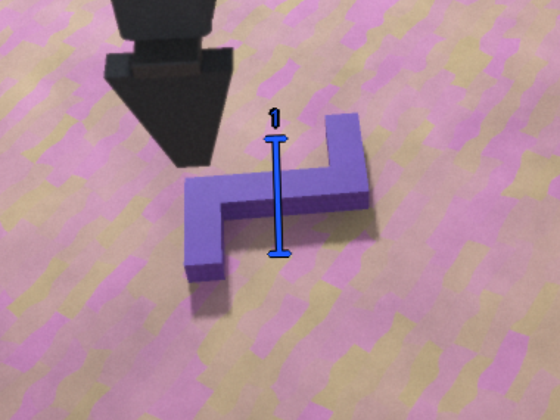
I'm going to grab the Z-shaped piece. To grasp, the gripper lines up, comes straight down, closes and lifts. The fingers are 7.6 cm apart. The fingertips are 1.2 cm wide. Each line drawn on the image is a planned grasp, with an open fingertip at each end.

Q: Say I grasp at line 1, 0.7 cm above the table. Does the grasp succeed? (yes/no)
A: yes
